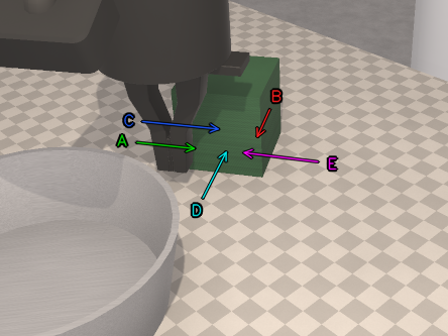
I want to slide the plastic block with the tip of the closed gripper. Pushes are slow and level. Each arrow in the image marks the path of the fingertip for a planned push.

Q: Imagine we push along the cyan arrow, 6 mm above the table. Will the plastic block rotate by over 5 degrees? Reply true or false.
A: false
